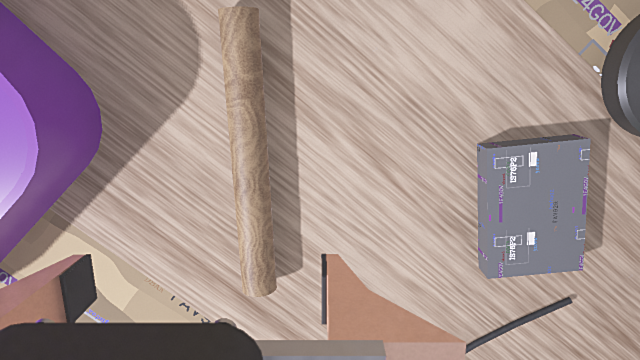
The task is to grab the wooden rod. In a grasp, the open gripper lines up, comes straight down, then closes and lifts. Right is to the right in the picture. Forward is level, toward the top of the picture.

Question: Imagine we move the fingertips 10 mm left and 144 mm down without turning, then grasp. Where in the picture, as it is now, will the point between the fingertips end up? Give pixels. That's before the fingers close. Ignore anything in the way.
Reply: [248, 170]

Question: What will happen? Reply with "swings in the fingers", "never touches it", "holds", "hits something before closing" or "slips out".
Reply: never touches it
